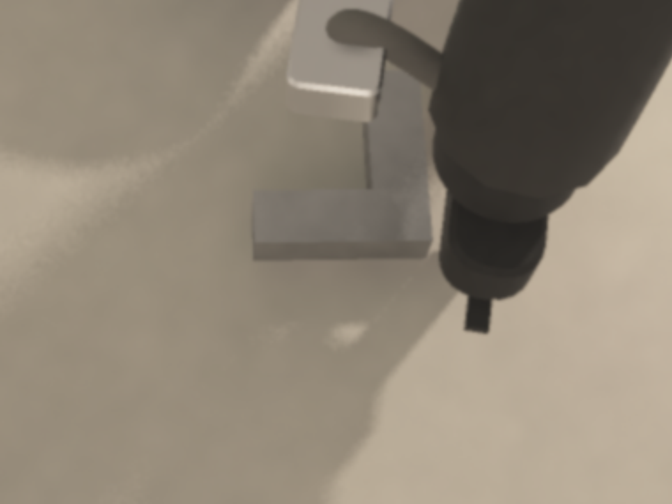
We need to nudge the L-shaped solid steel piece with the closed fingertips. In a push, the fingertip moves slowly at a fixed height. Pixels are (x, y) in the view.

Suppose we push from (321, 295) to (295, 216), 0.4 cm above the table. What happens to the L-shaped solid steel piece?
It slides, and turns clockwise by about 25° (seen from above).
